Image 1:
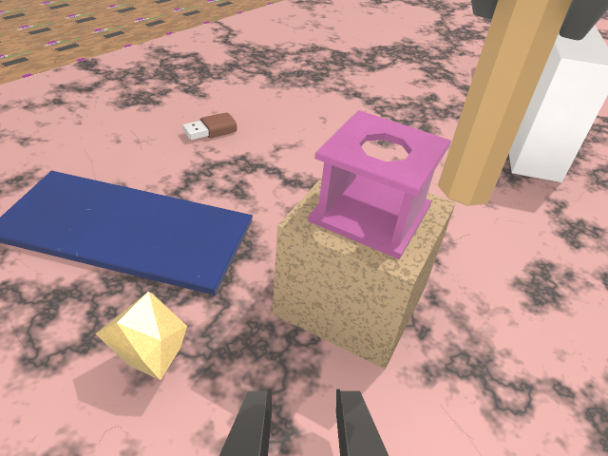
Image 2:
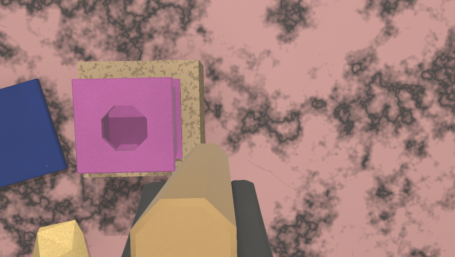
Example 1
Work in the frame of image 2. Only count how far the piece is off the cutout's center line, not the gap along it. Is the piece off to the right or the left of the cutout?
It's off to the right.
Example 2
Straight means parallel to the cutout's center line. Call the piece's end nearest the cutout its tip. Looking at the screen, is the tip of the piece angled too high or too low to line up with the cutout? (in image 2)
Too low
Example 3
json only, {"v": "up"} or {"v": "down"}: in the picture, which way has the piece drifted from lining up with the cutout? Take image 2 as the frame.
{"v": "down"}
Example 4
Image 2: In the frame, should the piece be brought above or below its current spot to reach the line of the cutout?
Above
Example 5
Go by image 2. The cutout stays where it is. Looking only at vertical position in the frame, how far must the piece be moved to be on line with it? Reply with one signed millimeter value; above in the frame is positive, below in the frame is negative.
+13 mm
